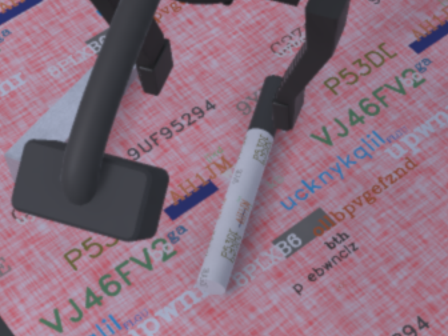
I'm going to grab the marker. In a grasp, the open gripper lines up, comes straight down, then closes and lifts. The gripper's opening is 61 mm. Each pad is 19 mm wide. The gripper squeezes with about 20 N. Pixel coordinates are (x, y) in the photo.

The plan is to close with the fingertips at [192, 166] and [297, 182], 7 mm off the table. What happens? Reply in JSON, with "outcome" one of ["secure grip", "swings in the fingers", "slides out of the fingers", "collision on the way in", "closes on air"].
{"outcome": "secure grip"}
